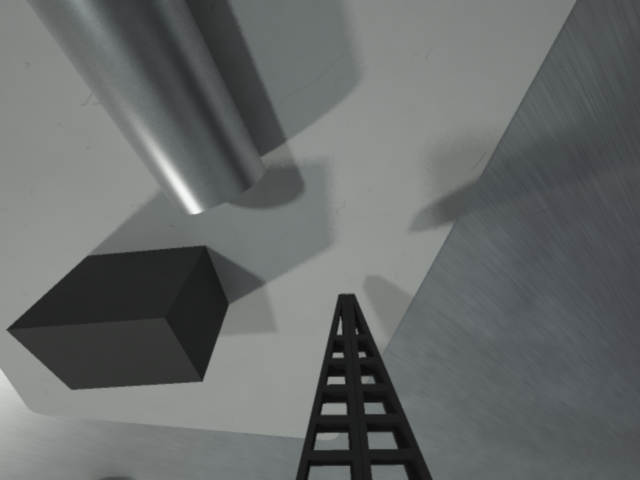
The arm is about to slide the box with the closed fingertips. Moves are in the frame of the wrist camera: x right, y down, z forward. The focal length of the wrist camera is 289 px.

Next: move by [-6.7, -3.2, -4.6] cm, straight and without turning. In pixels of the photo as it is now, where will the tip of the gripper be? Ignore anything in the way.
[122, 221]

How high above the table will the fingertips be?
4.7 cm

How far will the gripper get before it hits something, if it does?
All the way
